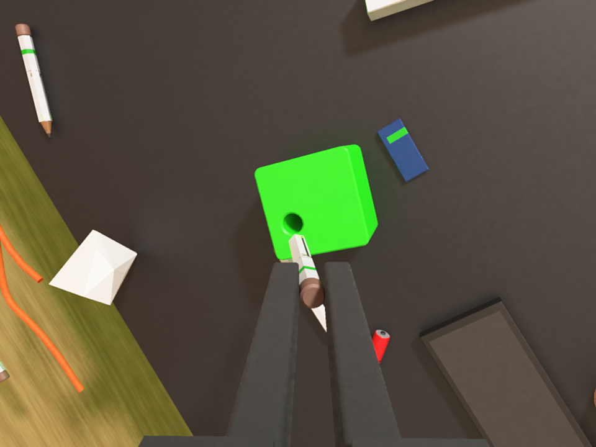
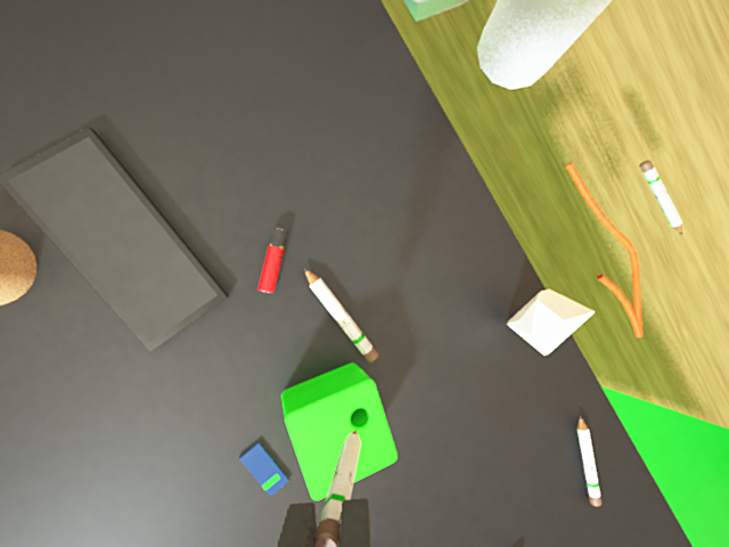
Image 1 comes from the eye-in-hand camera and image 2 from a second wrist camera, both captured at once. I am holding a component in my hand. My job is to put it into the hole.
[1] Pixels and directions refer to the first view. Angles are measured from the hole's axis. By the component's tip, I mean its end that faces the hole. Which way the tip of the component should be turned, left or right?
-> It should be turned to the right.

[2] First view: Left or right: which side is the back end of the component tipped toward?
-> Right

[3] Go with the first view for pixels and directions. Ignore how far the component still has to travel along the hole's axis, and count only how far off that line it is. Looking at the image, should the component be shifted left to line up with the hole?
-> Yes

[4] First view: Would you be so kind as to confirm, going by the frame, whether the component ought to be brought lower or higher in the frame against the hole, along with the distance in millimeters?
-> Higher, 2 mm

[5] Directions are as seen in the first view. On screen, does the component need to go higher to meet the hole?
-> Yes

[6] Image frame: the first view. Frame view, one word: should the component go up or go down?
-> up
